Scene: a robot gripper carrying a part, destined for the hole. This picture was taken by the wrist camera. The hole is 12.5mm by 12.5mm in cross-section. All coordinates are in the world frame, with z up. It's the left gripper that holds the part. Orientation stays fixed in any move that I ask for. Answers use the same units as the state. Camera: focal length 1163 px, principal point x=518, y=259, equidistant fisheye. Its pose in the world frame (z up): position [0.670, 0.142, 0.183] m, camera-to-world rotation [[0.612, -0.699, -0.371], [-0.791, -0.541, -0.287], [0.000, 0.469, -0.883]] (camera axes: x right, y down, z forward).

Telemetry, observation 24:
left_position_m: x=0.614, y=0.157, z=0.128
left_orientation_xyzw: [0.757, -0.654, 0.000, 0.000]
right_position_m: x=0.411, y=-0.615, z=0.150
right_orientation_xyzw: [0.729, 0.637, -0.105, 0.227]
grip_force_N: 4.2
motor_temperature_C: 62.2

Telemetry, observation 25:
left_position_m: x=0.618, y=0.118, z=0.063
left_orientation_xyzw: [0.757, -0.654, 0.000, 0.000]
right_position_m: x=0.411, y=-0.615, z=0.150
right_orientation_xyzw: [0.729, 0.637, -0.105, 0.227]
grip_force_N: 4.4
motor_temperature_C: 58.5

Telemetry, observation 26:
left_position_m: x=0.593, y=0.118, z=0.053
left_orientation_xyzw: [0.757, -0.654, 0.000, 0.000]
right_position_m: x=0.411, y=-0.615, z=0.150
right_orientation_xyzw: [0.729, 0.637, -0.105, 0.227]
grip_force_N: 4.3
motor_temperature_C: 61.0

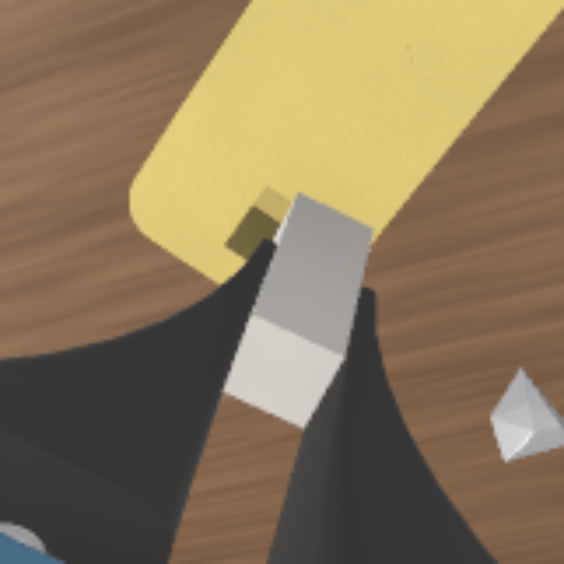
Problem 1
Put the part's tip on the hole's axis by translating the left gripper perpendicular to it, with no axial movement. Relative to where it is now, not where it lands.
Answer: x=-0.006, y=0.004, z=0.000
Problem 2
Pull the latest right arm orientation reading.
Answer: [0.729, 0.637, -0.105, 0.227]
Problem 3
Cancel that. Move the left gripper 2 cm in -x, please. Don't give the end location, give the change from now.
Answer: x=-0.020, y=0.000, z=0.000
